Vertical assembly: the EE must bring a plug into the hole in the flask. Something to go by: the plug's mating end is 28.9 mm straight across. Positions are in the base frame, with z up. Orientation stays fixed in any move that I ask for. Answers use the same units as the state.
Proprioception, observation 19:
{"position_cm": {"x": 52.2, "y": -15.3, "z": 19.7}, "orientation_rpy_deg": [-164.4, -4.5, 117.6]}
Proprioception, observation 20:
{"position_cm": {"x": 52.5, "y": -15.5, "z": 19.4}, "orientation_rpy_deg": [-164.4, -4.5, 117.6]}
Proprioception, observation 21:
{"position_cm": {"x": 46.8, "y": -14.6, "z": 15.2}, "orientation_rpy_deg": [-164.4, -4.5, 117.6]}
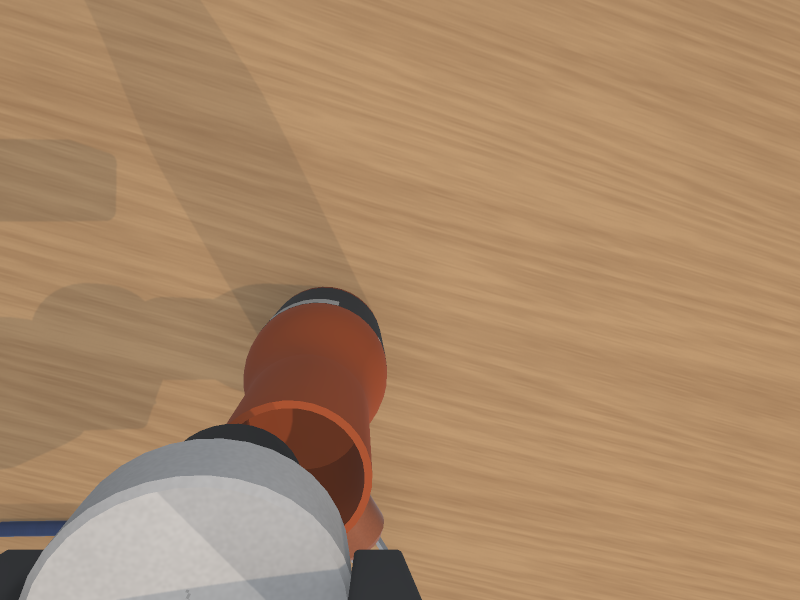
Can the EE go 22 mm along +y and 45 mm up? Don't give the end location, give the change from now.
{"x": 0.0, "y": 2.2, "z": 4.5}
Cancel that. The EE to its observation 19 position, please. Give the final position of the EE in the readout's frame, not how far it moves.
{"x": 52.2, "y": -15.3, "z": 19.7}
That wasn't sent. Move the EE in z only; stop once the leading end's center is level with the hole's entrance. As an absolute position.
{"x": 46.8, "y": -14.6, "z": 14.8}
